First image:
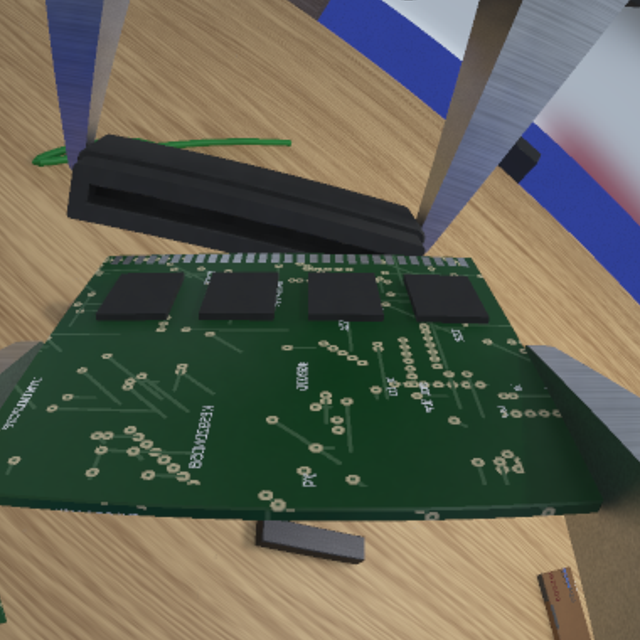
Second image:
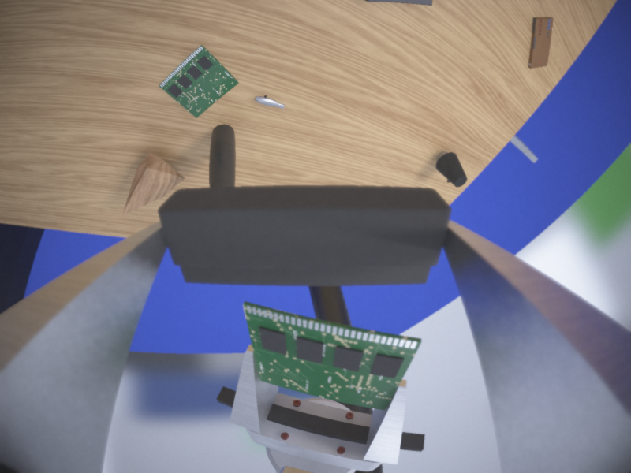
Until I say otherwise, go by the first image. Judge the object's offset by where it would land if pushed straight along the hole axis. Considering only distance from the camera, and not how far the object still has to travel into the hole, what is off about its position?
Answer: It is too close to the camera
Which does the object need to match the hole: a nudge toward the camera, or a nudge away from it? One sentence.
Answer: It needs a nudge away from the camera.
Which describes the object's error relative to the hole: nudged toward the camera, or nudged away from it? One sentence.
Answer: It's nudged toward the camera.
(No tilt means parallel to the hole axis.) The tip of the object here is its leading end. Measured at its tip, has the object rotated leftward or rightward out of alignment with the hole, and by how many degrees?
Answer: Rightward, 2°
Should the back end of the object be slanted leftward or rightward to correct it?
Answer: It should be slanted rightward.
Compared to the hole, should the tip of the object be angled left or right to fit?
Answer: Left.
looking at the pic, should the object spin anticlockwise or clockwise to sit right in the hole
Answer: clockwise
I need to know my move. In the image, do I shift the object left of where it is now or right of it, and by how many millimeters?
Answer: Left of it, 8.0 mm
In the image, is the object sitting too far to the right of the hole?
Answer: Yes
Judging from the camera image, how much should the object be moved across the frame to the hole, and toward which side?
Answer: 8.0 mm toward the left
